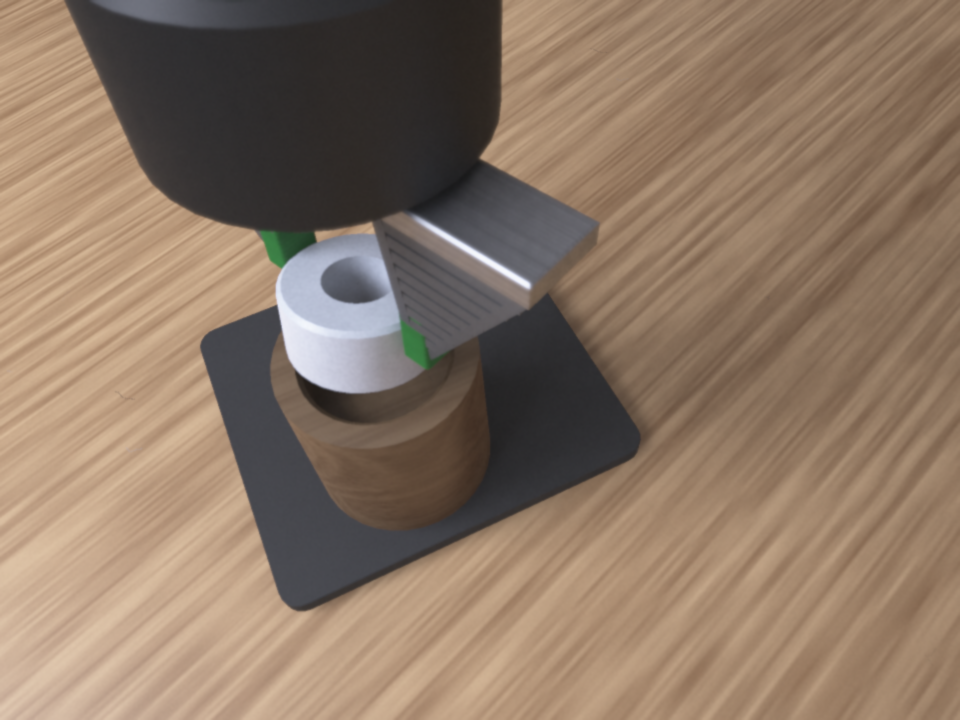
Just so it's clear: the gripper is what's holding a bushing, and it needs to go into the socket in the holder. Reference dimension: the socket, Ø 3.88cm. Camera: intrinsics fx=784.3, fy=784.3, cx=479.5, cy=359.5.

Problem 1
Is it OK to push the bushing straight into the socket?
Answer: No. Swing the bushing's upper end 9 deg left and 10 deg toward the camera, pivoting on its lower end. Shift the bushing 1.2 mm right and 1.6 mm toward the camera. Then slide it straight in.
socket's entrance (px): (374, 354)
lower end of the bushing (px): (364, 336)
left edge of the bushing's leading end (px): (286, 351)
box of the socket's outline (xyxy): [300, 294, 449, 420]
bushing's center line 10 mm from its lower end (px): (361, 306)
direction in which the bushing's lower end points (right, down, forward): [-0.04, 0.71, 0.70]
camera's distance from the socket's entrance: 20.4 cm
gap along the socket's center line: 6.3 mm
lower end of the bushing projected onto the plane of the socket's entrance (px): (368, 350)
